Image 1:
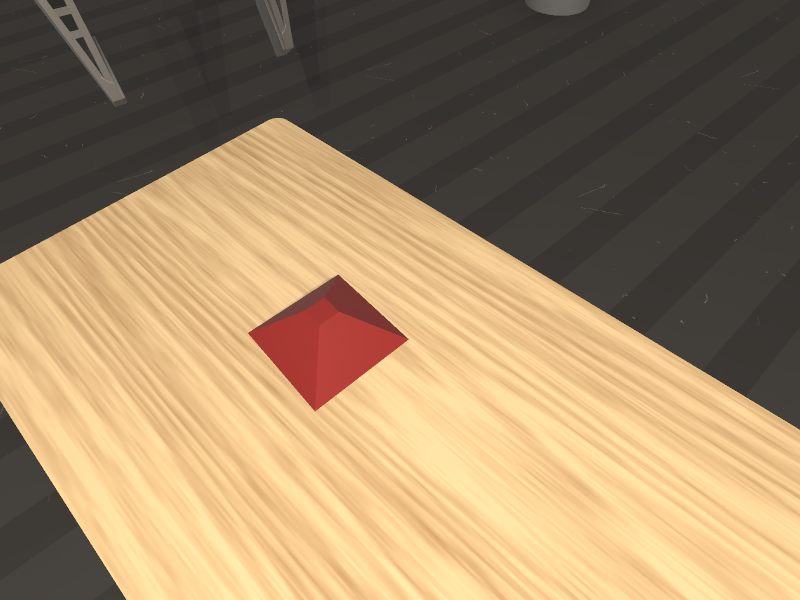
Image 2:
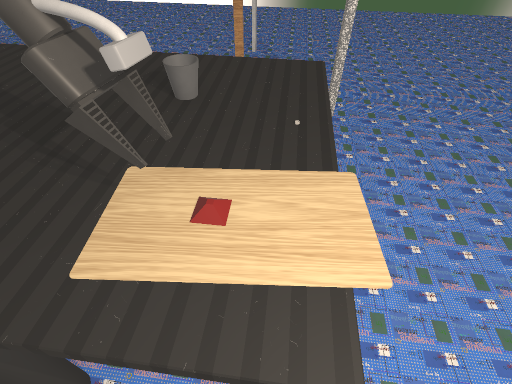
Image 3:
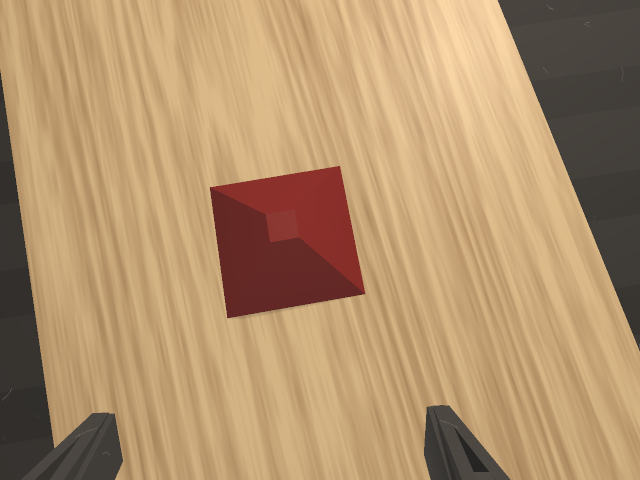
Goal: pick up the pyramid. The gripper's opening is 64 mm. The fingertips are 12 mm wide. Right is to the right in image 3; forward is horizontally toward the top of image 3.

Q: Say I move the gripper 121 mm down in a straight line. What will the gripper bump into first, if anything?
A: The table
